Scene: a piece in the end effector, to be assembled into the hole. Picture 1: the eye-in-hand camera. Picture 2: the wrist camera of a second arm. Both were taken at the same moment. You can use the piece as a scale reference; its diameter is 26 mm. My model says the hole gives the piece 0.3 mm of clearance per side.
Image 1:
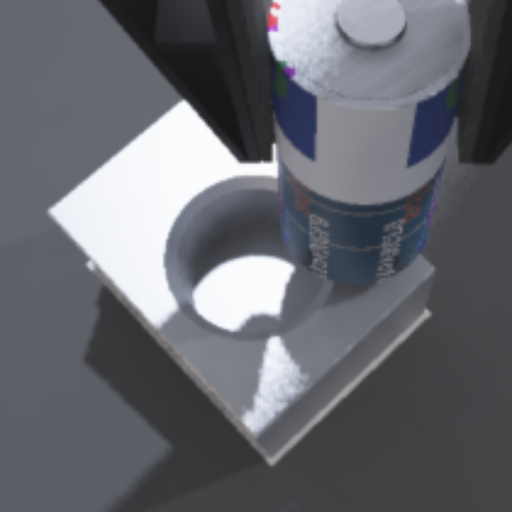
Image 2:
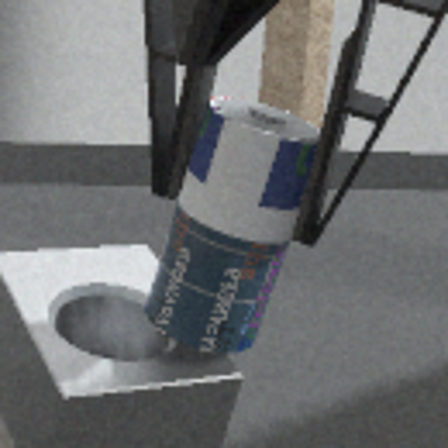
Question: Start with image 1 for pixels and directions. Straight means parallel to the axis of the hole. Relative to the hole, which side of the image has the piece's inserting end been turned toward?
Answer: Left
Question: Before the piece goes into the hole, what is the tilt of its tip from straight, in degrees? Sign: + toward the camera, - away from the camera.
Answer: +8.8°
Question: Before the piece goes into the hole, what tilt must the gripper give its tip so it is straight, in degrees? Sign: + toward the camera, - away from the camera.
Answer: -8.8°
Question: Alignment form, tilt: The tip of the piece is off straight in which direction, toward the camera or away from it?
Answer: The tip is off straight by 8.8° toward the camera.
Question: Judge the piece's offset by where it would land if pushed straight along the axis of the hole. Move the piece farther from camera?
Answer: No
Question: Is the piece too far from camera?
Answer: Yes
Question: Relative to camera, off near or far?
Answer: Far
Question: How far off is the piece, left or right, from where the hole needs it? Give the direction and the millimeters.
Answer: 18.8 mm right
